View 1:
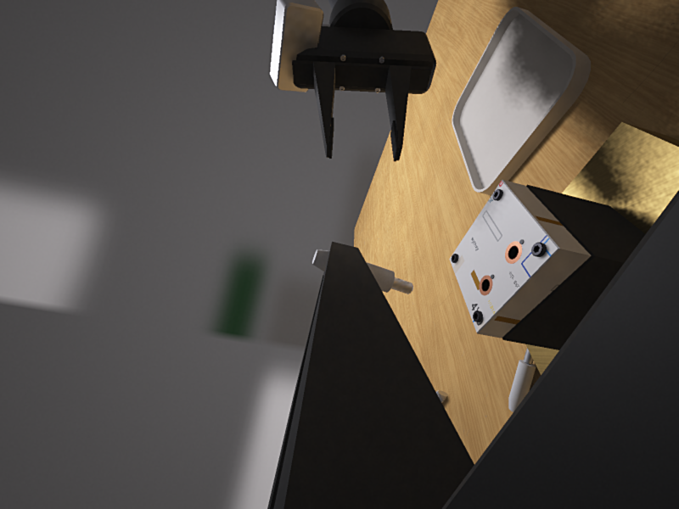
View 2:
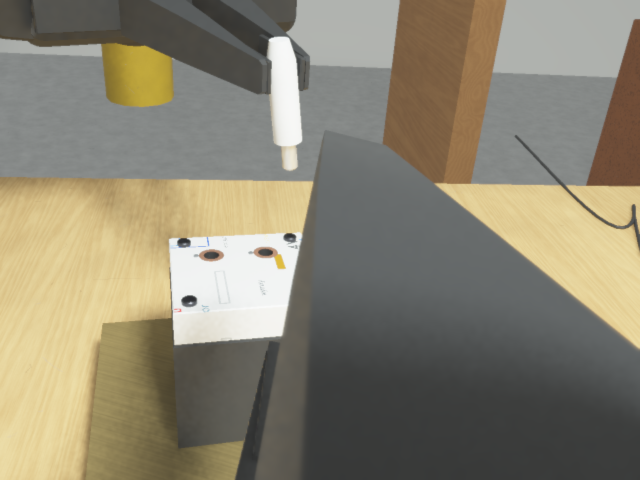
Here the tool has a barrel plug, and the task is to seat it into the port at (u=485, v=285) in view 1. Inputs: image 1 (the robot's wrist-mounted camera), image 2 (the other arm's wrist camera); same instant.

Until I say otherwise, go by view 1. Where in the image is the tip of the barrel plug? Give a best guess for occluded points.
(411, 288)
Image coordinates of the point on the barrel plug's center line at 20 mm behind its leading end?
(371, 275)
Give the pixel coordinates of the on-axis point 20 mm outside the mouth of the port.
(445, 276)
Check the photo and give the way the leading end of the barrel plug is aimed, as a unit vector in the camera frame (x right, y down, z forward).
[0.93, 0.32, 0.18]
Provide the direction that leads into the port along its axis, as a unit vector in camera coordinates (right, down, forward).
[0.97, 0.20, 0.12]
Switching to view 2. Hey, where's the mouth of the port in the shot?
(265, 252)
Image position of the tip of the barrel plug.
(290, 168)
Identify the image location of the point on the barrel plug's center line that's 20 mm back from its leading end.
(285, 116)
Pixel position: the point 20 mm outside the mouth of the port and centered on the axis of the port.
(267, 205)
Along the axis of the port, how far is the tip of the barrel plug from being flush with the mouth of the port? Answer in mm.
33.1 mm
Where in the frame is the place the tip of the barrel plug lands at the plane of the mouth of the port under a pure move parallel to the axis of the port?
(286, 247)
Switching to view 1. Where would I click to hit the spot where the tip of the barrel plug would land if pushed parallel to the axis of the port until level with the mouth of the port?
(477, 302)
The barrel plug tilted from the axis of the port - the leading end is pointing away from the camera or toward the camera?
away
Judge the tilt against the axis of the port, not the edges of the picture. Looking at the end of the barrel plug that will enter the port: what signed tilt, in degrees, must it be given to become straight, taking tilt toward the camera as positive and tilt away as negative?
3.8°
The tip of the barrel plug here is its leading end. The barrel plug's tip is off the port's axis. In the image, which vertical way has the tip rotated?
Down
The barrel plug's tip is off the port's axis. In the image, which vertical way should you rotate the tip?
Up
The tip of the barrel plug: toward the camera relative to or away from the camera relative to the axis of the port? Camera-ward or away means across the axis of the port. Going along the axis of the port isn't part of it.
away
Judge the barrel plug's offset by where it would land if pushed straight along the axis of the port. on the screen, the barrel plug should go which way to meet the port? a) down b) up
b
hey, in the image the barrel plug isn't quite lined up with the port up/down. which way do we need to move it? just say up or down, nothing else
up
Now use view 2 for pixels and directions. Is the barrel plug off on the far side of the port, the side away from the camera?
Yes
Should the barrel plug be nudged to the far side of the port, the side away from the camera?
No
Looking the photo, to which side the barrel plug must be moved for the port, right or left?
Left
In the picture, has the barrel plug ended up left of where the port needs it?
No
